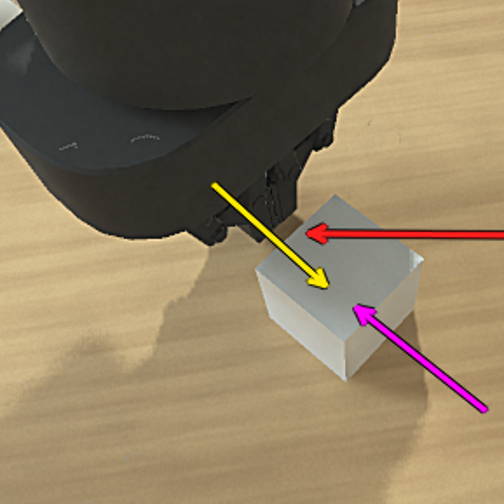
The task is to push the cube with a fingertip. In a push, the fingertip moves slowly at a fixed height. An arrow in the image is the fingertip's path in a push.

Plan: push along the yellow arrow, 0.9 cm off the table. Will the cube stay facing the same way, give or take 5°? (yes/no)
yes
